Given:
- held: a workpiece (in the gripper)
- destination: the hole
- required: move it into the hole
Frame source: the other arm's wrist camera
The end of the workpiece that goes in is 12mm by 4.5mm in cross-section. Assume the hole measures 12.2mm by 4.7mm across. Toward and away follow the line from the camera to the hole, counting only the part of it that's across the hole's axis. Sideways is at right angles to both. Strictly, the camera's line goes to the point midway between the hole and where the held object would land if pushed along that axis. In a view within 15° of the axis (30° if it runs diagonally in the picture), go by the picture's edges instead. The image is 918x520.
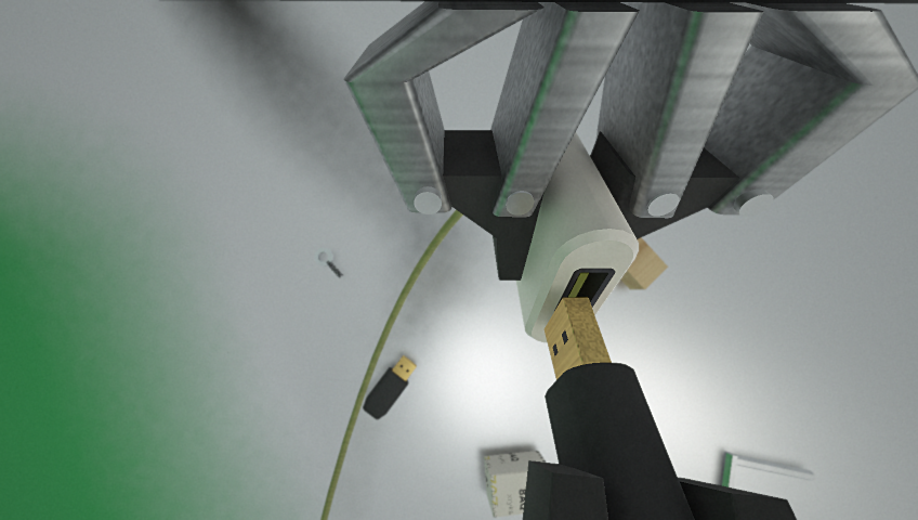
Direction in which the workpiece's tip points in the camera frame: [-0.02, -0.78, 0.62]
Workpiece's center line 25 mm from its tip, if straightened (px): (611, 481)
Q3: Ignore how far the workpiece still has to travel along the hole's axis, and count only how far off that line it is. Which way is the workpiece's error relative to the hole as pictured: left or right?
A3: Left
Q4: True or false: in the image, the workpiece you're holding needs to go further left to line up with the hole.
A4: False
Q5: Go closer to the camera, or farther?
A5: Closer.
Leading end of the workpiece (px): (564, 313)
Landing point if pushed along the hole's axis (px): (561, 305)
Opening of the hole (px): (582, 293)
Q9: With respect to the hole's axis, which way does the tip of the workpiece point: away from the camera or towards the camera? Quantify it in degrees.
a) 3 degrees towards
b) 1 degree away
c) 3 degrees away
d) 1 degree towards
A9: a
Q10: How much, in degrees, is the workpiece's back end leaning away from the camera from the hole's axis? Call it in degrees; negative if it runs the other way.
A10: 3
